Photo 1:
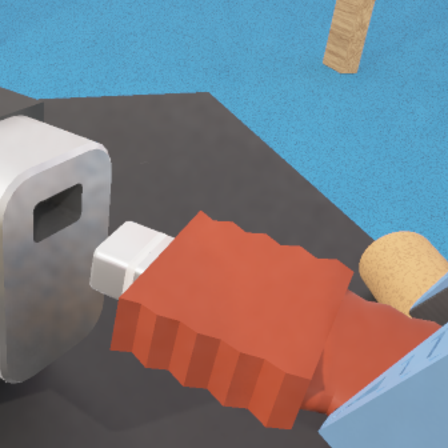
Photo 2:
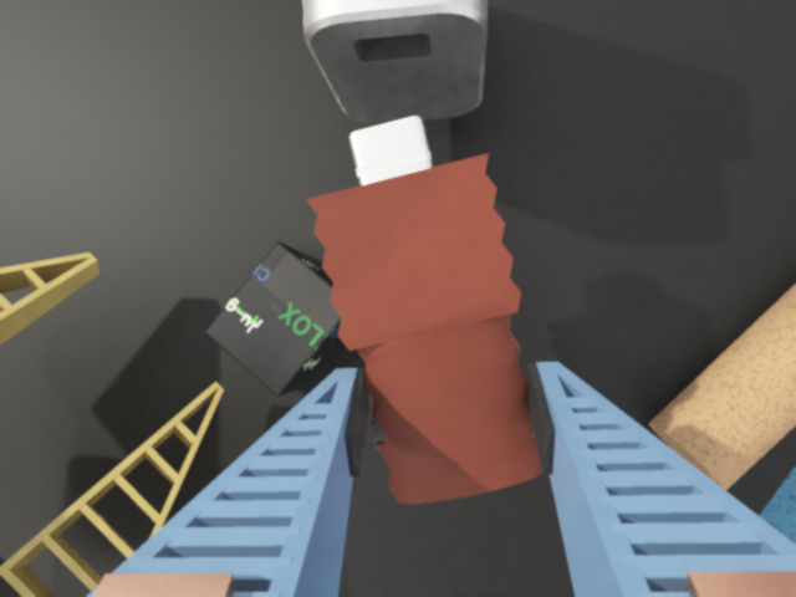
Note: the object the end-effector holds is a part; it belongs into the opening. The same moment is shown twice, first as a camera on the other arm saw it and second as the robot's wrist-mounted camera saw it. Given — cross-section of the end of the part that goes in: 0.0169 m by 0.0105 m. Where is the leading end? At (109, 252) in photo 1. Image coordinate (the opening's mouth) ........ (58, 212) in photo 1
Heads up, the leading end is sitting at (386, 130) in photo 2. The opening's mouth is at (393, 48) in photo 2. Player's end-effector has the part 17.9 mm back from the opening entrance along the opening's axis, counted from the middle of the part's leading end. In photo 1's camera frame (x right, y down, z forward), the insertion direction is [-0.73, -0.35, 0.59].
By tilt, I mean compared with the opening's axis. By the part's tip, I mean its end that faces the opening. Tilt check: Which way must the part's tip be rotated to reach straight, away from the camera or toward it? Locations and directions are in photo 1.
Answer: The tip must be rotated 11° away from the camera.
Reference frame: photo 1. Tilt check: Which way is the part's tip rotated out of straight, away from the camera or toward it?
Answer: The tip is rotated 11° toward the camera.
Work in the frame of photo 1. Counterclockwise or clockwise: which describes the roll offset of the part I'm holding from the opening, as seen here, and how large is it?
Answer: Clockwise, 2°.
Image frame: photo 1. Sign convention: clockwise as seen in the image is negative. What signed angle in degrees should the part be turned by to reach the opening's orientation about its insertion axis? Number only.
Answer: 2
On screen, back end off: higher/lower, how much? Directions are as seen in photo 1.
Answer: Higher, 3°
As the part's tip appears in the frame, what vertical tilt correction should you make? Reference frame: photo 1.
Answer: Tip tilted up
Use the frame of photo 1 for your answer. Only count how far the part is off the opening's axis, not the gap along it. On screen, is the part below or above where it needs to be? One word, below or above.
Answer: below
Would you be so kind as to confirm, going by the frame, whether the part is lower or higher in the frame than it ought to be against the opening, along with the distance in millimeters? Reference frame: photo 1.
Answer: Lower, 3 mm
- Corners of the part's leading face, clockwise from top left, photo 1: (94, 250), (128, 219), (122, 255), (88, 288)
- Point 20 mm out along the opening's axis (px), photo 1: (124, 244)
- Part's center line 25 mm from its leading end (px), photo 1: (215, 297)
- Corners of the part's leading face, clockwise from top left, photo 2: (348, 132), (419, 114), (420, 127), (355, 144)
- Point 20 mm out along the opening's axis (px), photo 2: (396, 135)
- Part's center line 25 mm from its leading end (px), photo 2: (410, 236)
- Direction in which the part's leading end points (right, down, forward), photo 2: [-0.23, -0.97, 0.00]
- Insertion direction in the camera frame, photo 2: [-0.04, -1.00, 0.05]
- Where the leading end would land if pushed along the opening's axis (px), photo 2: (383, 53)
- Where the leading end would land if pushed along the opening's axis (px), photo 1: (51, 223)
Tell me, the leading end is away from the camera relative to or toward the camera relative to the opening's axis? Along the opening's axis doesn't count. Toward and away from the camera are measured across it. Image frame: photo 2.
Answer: Away
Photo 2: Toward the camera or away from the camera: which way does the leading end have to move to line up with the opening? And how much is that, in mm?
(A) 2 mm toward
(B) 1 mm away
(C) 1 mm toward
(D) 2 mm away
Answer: A
